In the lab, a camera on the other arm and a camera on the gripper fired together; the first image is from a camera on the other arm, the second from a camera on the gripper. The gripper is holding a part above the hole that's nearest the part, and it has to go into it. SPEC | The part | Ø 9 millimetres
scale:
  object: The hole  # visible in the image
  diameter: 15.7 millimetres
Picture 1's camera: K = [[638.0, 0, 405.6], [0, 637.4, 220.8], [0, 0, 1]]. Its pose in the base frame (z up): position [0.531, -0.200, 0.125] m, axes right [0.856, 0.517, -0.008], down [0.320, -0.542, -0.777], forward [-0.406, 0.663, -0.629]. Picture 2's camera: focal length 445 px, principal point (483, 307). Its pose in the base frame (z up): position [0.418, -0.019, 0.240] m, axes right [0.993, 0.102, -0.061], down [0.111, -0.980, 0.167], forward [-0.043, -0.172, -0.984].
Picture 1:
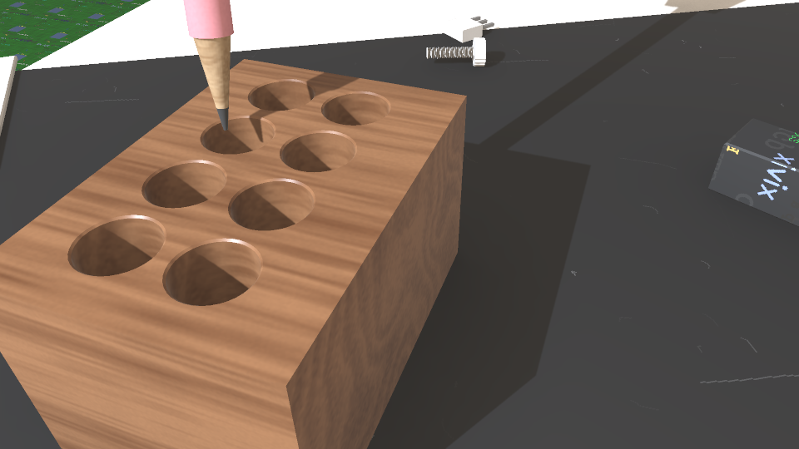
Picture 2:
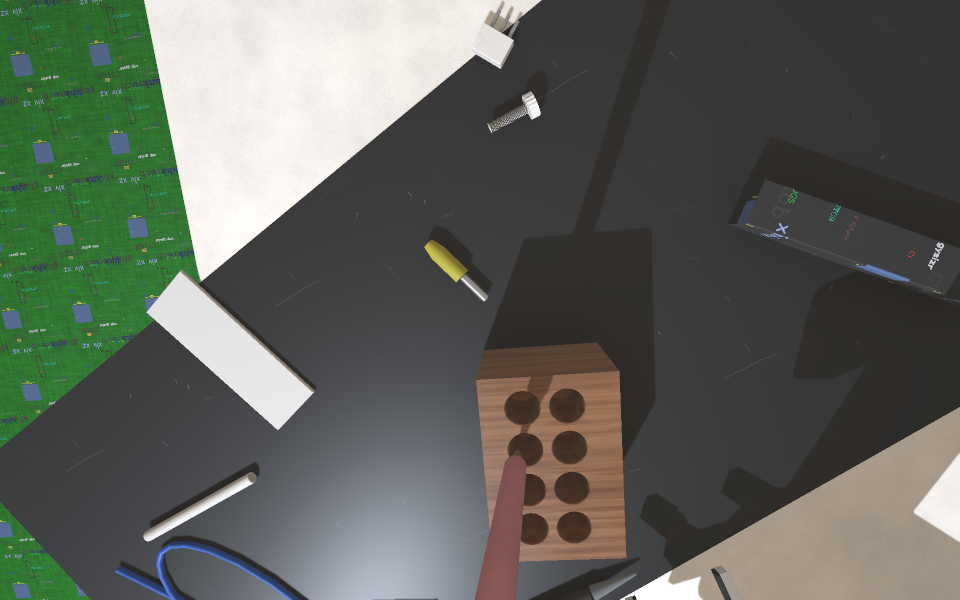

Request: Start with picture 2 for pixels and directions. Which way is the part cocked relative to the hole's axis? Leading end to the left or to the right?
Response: right

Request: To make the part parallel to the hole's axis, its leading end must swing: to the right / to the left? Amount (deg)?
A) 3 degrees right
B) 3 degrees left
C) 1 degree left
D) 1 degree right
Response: B

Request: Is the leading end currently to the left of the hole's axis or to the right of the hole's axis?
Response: left

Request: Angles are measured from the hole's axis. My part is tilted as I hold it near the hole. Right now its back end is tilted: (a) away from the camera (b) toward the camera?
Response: b

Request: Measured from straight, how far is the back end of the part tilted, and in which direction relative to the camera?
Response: 9°, toward the camera

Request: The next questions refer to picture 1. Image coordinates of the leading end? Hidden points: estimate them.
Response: (225, 129)

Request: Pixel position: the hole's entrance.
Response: (238, 134)

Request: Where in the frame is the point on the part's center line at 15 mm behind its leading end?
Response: (216, 63)

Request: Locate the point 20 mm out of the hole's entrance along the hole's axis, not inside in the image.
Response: (221, 49)

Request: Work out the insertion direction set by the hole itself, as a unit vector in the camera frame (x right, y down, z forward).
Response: [0.01, 0.78, 0.63]

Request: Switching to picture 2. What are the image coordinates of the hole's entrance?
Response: (525, 449)

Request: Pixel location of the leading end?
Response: (517, 449)

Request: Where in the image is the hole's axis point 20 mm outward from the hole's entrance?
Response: (527, 473)

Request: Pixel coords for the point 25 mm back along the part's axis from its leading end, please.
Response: (514, 470)

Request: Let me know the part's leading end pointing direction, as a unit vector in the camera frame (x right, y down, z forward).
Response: [0.13, -0.01, 0.99]

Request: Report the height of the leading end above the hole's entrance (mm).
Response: 0

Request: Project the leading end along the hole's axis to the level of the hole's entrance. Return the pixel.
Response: (517, 449)

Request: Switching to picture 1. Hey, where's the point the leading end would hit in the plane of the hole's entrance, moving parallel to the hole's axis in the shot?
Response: (225, 130)

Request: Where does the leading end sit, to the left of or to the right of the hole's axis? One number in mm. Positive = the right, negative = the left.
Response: -3

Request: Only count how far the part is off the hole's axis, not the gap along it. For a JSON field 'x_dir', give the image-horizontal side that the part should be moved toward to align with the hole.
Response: right

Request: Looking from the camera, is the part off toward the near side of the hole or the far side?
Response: Far side
